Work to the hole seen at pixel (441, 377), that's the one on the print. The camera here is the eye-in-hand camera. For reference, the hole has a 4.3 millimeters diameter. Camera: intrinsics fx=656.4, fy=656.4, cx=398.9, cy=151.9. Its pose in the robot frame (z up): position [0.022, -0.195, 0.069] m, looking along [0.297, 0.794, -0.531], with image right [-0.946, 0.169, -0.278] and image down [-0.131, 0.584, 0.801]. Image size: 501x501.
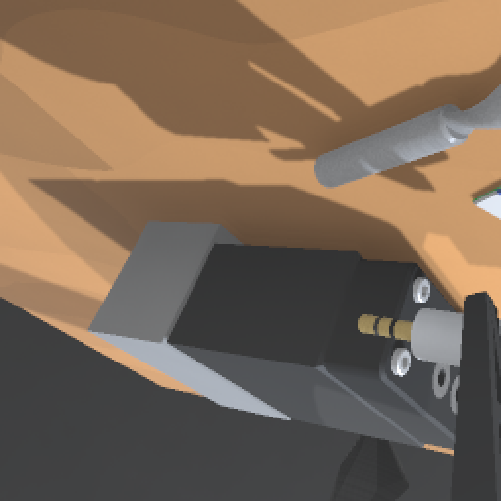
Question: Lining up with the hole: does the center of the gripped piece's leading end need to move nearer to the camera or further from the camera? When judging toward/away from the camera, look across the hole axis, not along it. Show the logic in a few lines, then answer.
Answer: Tip at (360, 322), hole at (441, 377)
Gap along the axis ≈ 0.2 mm
Pushed straight in, it lands at (359, 322)
Its miss has a component of 87.2 px nearer to the camera
Scale that way ≈ 2.13 px/mm
Offset = 87.2 / 2.13 = 40.9 mm
=> Further

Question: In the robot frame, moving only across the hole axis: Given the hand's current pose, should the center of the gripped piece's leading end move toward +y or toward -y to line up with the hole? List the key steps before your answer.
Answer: Move toward the bottom of the picture ≈ 9.0 mm, along [-0.08, 0.30, 0.95]
Move further from the camera ≈ 41.0 mm, along [-0.25, 0.92, -0.31]
y: 9.0 × 0.3 + 41.0 × 0.92 = 40.4 mm
=> +y

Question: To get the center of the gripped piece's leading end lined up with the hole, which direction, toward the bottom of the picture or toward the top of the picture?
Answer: Down

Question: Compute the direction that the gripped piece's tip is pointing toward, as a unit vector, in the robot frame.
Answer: [0.97, 0.25, -0.04]

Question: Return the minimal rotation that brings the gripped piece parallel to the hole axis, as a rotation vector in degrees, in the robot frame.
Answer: [1, -2, 1]

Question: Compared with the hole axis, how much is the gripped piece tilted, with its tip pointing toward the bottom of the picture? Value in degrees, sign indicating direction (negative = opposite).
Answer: -2

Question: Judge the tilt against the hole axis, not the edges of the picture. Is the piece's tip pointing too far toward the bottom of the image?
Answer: No

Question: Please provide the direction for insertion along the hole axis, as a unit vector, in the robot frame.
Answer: [0.96, 0.26, 0.00]
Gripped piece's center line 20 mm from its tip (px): (451, 338)
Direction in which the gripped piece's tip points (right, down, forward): [-0.86, -0.01, 0.51]
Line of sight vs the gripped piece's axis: 58 degrees
